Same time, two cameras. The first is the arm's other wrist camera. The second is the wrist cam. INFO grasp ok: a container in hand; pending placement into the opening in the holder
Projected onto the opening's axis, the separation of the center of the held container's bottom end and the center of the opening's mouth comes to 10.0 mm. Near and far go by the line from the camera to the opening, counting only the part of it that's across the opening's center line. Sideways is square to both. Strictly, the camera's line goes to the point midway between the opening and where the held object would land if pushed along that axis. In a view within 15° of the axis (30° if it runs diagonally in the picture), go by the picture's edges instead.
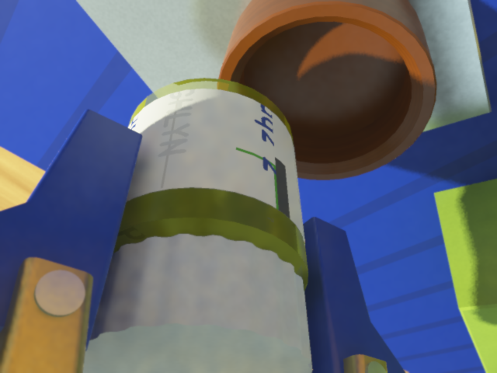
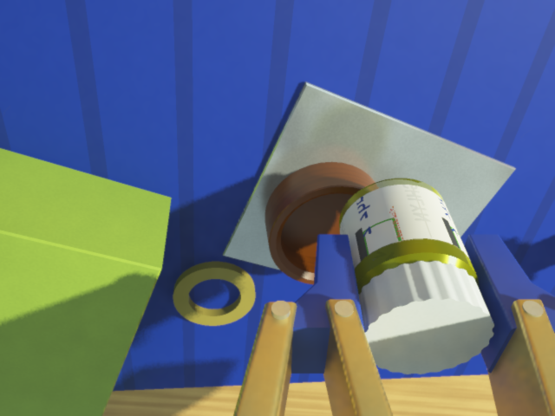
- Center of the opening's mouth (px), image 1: (321, 108)
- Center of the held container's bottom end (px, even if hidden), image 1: (211, 142)
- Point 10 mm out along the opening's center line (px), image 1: (320, 138)
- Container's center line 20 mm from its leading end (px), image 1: (205, 214)
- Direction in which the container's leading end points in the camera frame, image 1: [-0.01, -0.74, 0.67]
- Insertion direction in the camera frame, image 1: [0.13, -0.74, 0.66]
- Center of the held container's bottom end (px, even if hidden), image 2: (390, 216)
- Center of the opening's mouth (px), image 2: (332, 239)
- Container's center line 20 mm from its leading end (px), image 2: (403, 259)
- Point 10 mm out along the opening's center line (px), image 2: (338, 257)
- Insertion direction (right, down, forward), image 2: [-0.11, -0.57, 0.81]
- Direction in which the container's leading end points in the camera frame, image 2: [0.00, -0.64, 0.77]
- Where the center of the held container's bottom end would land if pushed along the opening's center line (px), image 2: (381, 200)
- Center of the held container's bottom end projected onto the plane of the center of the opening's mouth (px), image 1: (219, 113)
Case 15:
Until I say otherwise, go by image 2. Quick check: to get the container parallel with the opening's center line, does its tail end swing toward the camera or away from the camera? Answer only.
Toward
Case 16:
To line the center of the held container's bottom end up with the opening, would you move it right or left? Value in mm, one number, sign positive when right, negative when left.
-21.9
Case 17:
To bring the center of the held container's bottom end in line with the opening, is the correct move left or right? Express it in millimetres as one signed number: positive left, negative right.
21.9
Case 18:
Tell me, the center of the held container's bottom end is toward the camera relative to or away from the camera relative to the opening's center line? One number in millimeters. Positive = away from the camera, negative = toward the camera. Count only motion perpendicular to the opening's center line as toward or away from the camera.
-8.4
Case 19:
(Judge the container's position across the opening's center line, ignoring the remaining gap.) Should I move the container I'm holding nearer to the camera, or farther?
I should move it farther.
